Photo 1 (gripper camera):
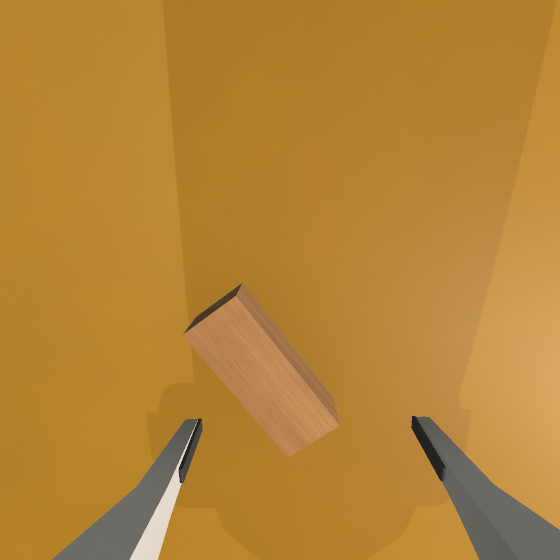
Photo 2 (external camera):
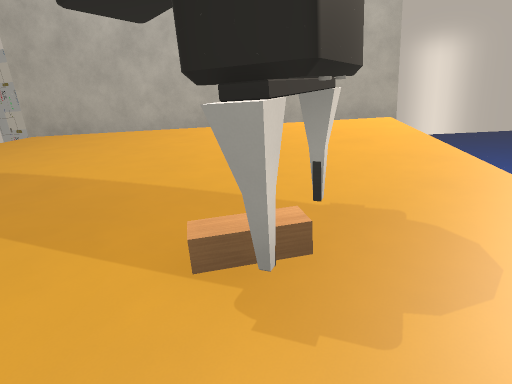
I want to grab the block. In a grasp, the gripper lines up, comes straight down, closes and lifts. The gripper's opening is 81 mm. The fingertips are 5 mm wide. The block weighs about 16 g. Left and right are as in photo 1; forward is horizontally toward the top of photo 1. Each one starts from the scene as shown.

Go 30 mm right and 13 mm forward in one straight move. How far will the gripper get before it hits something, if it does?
About 22 mm

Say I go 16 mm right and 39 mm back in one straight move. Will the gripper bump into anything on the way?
No

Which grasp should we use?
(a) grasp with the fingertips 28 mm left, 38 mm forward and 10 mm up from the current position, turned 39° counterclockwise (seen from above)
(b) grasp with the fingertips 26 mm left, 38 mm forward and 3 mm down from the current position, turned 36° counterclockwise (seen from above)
(b)

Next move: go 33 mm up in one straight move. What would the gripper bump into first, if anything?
Nothing

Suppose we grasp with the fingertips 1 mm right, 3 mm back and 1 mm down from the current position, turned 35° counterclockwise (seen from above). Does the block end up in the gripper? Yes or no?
Yes

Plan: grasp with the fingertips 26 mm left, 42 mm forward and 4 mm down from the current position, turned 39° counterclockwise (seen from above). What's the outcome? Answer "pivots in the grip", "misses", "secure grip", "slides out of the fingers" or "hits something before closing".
secure grip

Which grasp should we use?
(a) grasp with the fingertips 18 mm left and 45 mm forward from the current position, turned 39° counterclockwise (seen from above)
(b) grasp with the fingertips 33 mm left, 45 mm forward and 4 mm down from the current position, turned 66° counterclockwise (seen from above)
(a)

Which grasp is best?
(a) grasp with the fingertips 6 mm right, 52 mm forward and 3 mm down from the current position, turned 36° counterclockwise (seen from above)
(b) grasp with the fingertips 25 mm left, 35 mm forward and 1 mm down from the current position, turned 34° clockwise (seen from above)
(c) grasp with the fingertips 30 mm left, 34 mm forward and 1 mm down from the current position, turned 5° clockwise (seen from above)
(c)

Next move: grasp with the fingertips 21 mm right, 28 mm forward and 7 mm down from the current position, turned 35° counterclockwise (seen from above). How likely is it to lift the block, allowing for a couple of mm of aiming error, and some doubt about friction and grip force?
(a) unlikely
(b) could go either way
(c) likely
a

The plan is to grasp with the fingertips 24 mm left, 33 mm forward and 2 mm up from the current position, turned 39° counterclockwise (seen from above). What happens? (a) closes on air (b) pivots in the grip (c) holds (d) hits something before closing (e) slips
c
